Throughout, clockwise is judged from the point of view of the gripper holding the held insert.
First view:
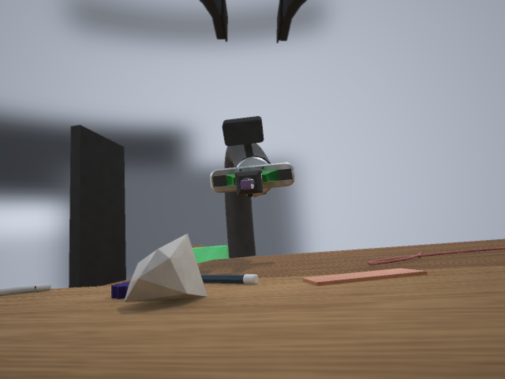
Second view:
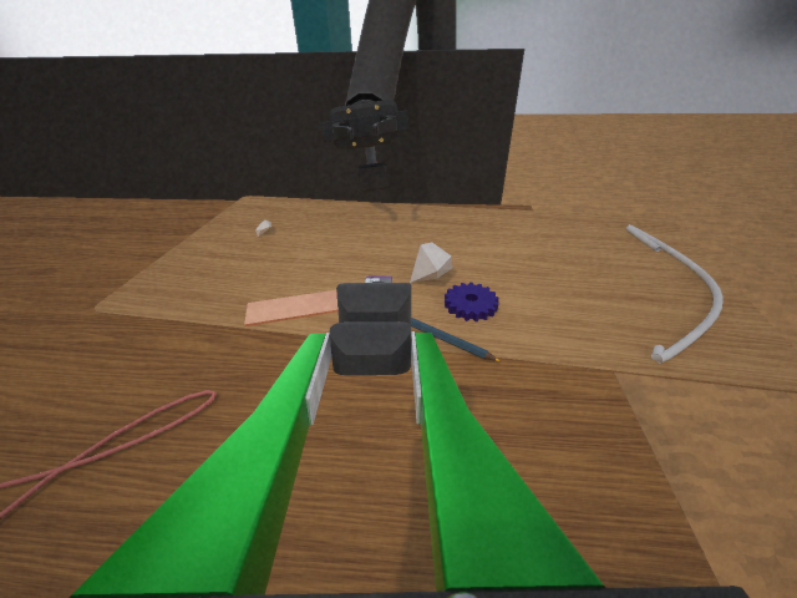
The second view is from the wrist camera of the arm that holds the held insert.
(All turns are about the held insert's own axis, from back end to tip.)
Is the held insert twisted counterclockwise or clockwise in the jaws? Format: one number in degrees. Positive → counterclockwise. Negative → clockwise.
0.0

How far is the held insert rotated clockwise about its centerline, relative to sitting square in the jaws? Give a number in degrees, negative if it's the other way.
0.0
